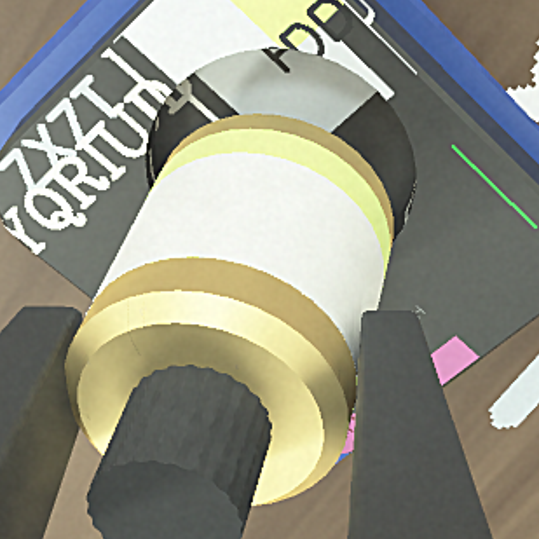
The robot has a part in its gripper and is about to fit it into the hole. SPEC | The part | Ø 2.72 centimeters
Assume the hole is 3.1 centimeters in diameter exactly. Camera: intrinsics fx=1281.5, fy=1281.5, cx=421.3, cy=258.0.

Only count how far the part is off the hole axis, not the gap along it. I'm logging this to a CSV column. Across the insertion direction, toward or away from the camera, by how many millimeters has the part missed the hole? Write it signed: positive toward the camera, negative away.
-3
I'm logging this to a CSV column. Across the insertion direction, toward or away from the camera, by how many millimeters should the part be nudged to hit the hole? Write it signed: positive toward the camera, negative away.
3
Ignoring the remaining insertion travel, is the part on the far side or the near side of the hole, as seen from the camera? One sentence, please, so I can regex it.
It is on the far side.
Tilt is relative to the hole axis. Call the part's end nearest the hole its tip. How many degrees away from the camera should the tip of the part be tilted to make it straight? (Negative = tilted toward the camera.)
7°
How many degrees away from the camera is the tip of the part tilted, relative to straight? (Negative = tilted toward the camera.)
-7°
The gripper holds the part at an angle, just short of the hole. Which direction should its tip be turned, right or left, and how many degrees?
Left, 4 degrees
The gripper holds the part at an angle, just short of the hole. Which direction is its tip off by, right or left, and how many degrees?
Right, 4 degrees
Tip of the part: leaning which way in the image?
Right
